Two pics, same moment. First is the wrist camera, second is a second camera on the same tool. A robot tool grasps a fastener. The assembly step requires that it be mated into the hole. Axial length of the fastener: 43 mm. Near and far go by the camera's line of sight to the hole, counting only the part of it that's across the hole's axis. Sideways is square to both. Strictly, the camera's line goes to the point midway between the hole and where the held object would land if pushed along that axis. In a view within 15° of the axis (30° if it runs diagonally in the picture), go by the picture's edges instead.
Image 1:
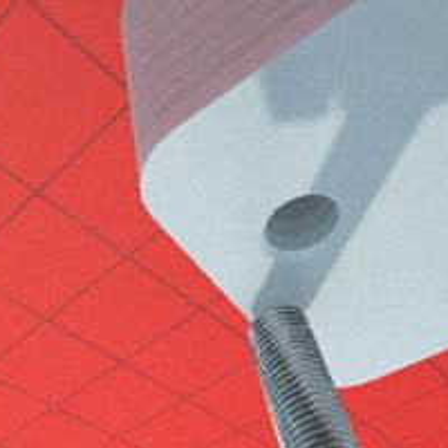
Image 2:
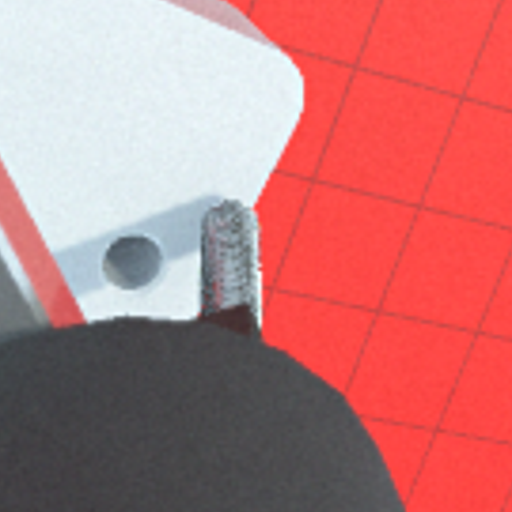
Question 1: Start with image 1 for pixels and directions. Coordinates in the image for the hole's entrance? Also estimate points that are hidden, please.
(303, 229)
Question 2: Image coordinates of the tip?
(277, 328)
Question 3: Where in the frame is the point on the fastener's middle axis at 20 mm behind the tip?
(311, 427)
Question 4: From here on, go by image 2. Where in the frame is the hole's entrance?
(133, 265)
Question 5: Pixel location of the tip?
(230, 222)
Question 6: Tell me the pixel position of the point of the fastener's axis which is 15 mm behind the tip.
(230, 284)
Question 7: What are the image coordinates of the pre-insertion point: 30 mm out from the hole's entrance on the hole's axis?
(180, 373)
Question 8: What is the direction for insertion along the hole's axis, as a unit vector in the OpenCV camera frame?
[-0.25, -0.30, 0.92]
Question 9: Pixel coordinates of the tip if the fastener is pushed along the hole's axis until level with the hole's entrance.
(226, 215)
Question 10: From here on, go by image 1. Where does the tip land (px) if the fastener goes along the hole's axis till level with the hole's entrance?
(274, 314)
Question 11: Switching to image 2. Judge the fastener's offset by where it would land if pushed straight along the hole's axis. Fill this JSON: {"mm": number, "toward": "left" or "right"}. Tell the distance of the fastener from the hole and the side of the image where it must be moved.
{"mm": 14.6, "toward": "left"}
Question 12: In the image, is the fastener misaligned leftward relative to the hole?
No
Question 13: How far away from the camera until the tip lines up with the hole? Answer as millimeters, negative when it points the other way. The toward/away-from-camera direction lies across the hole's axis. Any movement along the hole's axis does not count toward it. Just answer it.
0.1
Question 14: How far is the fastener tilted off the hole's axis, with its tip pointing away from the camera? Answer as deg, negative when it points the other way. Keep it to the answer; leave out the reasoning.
-1
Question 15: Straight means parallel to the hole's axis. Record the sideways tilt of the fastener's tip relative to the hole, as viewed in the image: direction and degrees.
Right, 17°
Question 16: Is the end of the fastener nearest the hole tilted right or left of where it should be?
right
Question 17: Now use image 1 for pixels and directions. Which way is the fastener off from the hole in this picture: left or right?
left
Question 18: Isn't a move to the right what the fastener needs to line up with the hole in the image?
Yes
